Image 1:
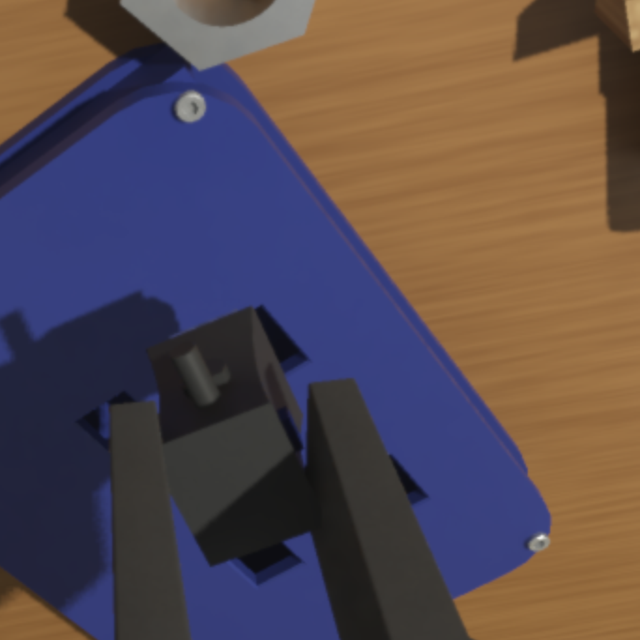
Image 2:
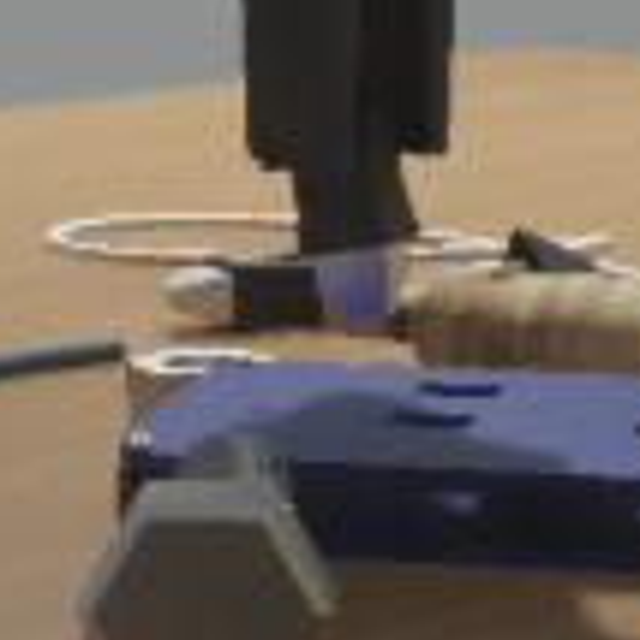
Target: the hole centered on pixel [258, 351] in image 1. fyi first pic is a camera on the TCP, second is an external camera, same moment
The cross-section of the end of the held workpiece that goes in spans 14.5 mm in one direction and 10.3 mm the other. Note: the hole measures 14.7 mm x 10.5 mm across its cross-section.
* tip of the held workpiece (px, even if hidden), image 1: (220, 339)
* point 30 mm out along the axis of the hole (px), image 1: (293, 480)
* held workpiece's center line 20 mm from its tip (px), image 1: (229, 409)
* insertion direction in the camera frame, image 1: [-0.06, -0.65, 0.76]
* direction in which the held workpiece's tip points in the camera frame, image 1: [0.03, -0.50, 0.86]
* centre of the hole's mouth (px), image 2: (457, 390)
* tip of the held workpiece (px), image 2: (372, 316)
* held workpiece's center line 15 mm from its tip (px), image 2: (358, 235)
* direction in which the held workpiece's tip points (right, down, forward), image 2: [0.18, 0.98, 0.12]
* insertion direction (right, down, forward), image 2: [-0.01, 0.98, 0.20]
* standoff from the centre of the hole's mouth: 13.0 mm
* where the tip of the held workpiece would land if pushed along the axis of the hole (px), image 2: (372, 385)
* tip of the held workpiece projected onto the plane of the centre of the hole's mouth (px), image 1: (208, 288)

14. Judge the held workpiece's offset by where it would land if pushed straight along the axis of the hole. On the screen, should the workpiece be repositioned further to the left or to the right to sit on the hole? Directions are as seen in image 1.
It should be repositioned further to the right.

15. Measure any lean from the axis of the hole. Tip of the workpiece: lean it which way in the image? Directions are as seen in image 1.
Left

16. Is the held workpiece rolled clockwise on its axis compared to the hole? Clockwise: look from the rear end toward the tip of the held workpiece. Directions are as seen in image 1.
yes

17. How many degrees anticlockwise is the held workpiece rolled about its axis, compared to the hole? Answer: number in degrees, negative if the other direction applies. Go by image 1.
-12

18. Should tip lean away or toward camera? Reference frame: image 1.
toward

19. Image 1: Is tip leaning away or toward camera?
away

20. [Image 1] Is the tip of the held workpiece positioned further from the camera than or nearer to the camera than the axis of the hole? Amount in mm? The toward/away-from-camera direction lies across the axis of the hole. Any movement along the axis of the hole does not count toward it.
15.0 mm nearer

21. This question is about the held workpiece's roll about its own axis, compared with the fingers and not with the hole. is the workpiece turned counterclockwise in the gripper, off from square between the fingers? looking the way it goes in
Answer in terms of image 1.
yes

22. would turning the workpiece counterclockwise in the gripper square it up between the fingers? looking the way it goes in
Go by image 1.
no
